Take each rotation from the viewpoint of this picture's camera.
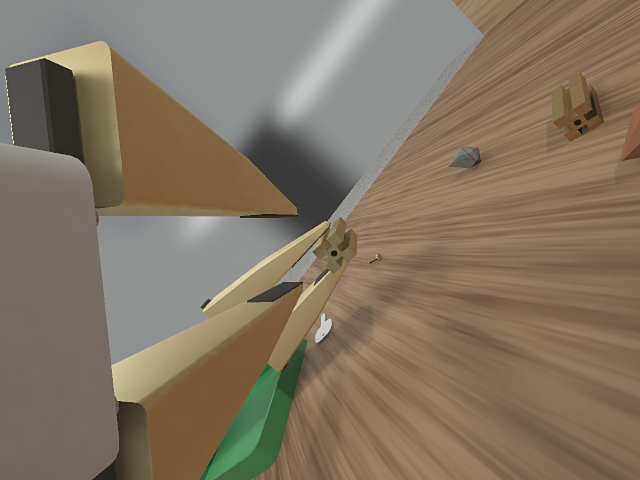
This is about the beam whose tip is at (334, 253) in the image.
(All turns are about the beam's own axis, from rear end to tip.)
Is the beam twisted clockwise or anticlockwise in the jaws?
clockwise
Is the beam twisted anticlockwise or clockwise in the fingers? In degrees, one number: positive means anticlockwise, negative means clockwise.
-7
